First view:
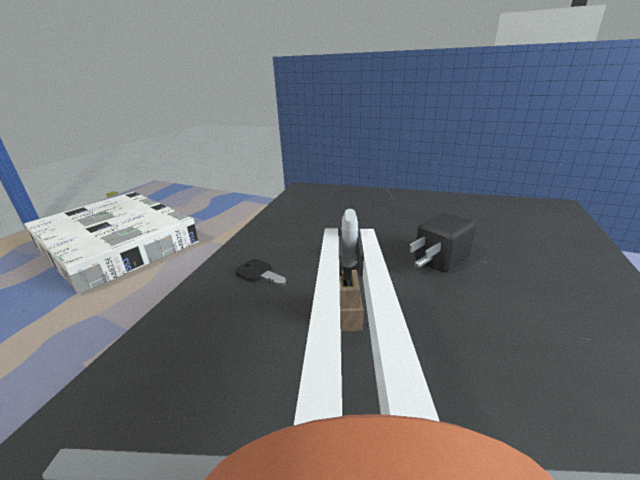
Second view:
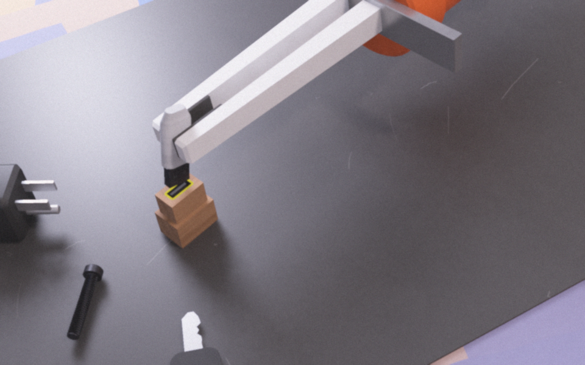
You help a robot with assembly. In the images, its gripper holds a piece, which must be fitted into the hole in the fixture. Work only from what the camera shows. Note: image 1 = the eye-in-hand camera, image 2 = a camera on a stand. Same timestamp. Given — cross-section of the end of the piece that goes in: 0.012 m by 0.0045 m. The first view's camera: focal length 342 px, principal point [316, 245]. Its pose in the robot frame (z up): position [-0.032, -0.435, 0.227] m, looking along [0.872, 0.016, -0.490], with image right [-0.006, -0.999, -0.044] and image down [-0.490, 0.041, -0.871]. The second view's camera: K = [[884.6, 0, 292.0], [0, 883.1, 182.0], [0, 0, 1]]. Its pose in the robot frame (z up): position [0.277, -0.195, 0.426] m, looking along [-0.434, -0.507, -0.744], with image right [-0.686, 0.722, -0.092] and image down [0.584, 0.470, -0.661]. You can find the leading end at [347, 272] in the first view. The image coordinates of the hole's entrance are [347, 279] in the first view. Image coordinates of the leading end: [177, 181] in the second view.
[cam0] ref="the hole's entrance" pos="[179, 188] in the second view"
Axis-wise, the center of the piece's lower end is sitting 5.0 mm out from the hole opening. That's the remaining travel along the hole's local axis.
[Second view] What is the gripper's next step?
Tilt the piece's top 11° to the left and 8° nearer to the camera, pivoting on its leading end. Roll it 3° anticlockwise, as seen from its top. Then push it straight in.
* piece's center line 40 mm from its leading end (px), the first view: [350, 217]
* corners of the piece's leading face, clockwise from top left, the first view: [342, 265], [350, 265], [351, 280], [343, 280]
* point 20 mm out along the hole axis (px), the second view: [170, 160]
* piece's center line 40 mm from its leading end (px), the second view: [175, 111]
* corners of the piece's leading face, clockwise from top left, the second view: [164, 184], [184, 174], [190, 179], [169, 189]
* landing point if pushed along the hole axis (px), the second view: [179, 188]
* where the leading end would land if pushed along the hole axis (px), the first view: [347, 279]
